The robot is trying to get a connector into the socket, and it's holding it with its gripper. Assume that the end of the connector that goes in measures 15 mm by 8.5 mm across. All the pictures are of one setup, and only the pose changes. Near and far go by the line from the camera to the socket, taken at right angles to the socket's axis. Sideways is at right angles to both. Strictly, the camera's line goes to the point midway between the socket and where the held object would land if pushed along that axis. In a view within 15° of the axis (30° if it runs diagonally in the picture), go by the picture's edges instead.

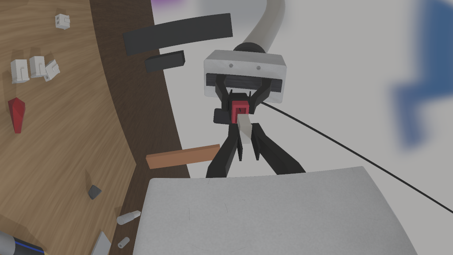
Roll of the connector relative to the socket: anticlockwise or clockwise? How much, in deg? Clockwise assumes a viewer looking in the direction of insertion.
0°
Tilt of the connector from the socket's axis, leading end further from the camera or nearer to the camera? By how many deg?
0°
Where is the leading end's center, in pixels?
[242, 121]
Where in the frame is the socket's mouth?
[240, 115]
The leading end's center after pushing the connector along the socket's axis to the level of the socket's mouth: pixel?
[240, 115]
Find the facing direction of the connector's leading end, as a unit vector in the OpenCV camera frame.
[-0.07, -0.54, 0.84]

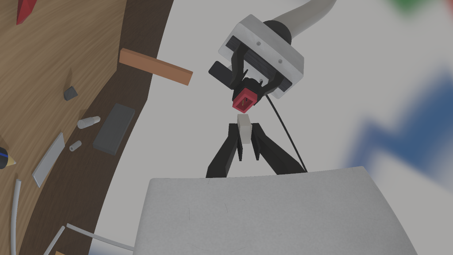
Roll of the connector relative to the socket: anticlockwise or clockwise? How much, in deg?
anticlockwise, 30°
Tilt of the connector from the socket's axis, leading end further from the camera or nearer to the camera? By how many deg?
further, 17°
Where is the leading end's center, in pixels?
[242, 121]
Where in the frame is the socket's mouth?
[244, 104]
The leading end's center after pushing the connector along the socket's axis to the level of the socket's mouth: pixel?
[244, 104]
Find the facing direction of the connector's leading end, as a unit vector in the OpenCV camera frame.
[-0.07, -0.54, 0.84]

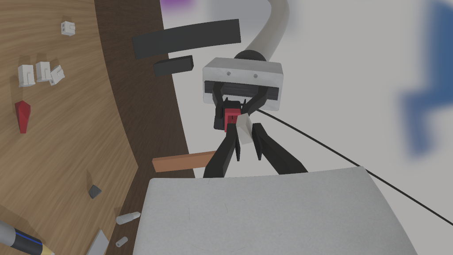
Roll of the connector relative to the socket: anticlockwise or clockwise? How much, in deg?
anticlockwise, 24°
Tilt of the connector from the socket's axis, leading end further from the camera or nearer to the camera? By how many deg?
nearer, 1°
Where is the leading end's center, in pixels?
[245, 121]
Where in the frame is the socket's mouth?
[232, 123]
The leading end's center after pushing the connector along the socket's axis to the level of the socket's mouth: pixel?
[244, 114]
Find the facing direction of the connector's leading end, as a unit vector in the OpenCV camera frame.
[0.15, -0.55, 0.82]

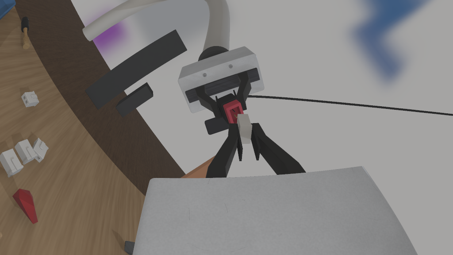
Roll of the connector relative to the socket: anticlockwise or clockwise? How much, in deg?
clockwise, 18°
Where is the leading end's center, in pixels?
[242, 121]
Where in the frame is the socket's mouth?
[236, 115]
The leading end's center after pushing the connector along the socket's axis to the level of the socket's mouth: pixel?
[236, 115]
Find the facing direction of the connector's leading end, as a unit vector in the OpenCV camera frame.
[-0.07, -0.54, 0.84]

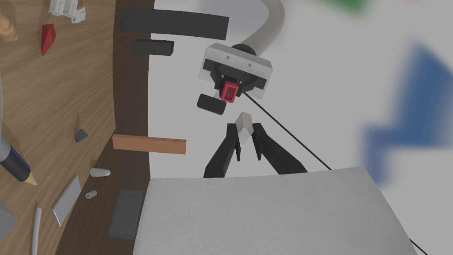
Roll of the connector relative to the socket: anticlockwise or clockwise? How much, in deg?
clockwise, 7°
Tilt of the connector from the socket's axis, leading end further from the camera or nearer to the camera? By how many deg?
nearer, 9°
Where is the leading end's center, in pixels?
[242, 119]
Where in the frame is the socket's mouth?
[229, 93]
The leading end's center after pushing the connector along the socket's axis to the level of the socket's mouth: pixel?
[234, 90]
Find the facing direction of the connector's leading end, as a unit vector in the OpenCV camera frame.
[0.00, -0.68, 0.73]

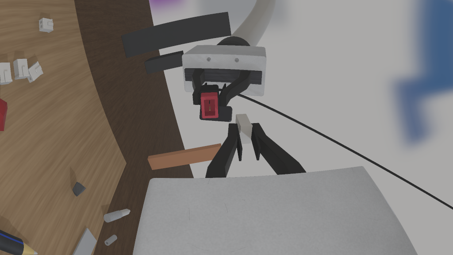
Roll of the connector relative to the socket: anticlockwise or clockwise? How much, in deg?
clockwise, 2°
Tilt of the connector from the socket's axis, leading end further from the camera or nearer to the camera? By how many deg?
nearer, 1°
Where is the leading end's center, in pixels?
[240, 121]
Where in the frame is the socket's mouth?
[209, 107]
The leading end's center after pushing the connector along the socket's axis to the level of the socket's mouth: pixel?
[239, 116]
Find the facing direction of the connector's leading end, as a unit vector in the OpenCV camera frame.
[-0.15, -0.54, 0.83]

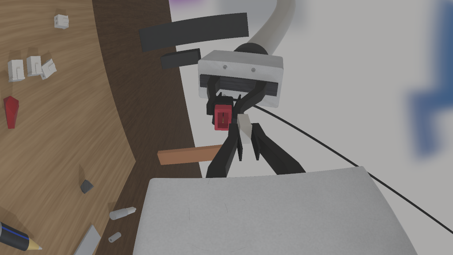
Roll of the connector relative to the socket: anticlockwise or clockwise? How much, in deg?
0°
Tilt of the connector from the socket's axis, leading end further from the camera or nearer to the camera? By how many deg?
0°
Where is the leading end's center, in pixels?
[242, 121]
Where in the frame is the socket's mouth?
[222, 120]
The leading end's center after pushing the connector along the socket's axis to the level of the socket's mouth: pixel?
[242, 121]
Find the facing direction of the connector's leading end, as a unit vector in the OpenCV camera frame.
[-0.07, -0.54, 0.84]

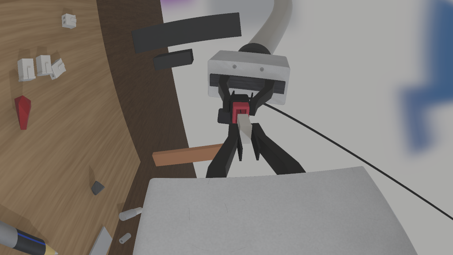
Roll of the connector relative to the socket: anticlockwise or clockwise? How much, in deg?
0°
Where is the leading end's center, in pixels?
[242, 121]
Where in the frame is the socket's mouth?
[240, 117]
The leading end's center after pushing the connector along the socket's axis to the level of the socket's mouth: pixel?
[240, 115]
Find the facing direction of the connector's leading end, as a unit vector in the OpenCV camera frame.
[-0.07, -0.54, 0.84]
